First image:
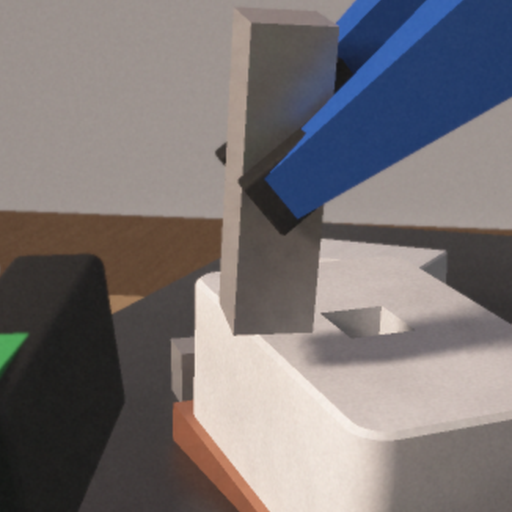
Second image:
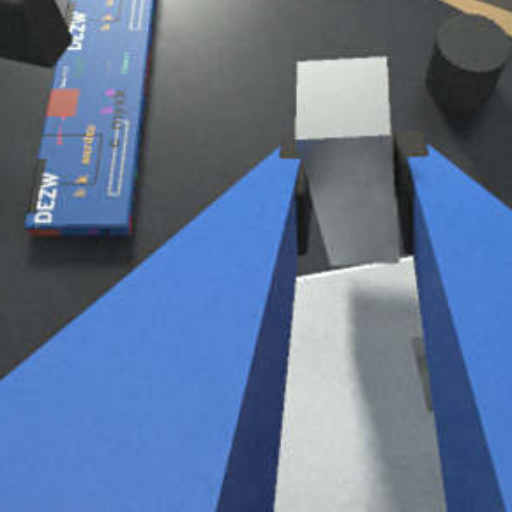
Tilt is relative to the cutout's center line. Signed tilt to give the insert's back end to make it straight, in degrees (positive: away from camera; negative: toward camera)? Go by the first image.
+3.5°

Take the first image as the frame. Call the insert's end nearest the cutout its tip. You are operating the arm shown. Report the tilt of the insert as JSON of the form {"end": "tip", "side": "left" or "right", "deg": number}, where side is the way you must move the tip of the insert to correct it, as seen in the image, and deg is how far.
{"end": "tip", "side": "right", "deg": 1.7}

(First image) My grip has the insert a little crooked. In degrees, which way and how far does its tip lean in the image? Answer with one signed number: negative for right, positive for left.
1.7°

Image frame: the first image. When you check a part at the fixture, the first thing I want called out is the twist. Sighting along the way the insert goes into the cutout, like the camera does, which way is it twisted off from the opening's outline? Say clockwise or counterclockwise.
clockwise

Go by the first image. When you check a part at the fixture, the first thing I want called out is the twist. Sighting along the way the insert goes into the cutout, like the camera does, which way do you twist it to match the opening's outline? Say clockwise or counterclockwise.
counterclockwise

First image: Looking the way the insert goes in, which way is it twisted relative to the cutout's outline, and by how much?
Clockwise, 10.0°

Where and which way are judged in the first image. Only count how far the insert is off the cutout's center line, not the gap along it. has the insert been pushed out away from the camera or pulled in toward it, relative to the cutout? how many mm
pulled in toward the camera, 24 mm

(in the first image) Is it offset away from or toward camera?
Toward

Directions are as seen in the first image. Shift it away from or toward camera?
Away

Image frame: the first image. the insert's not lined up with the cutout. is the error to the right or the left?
to the left

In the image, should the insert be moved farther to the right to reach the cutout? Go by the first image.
Yes

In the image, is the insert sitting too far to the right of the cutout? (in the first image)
No
